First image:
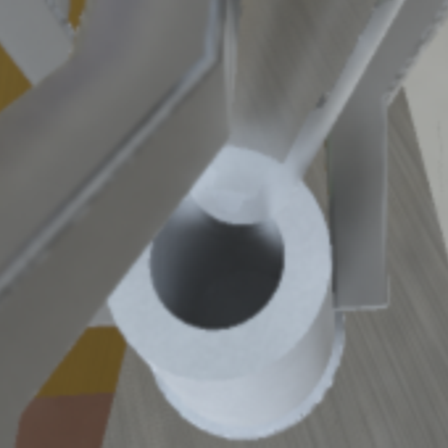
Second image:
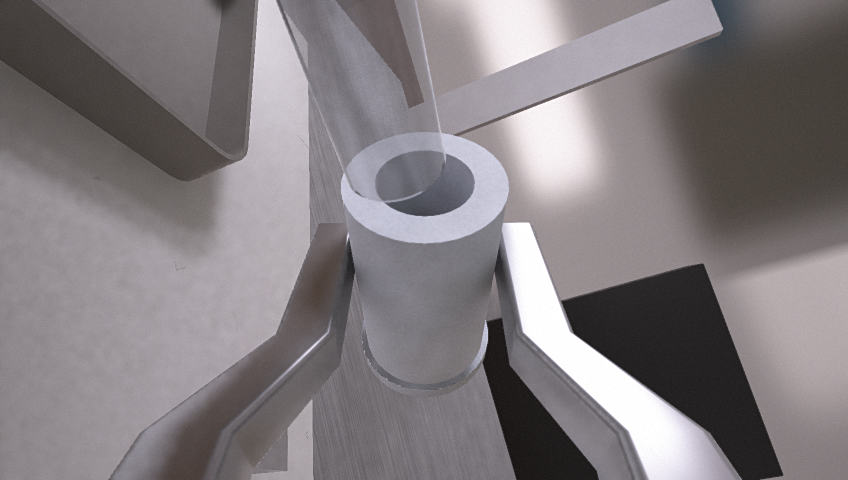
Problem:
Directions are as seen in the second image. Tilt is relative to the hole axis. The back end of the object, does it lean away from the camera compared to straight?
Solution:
Yes
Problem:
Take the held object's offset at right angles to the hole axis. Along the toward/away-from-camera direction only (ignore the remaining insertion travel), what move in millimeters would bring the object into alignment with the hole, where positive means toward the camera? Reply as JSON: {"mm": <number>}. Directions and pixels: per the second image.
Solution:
{"mm": -8.9}
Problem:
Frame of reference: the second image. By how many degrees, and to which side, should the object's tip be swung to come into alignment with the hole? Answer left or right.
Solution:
11 degrees, left
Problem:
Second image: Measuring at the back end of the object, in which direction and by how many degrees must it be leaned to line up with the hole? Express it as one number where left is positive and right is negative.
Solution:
-11°
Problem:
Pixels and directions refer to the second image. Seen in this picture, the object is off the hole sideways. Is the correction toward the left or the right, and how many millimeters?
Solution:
Toward the right, 4.4 mm
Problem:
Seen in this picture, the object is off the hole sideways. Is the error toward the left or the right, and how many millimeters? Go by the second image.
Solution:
Toward the left, 4.4 mm
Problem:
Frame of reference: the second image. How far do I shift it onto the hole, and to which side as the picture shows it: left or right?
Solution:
4.4 mm to the right
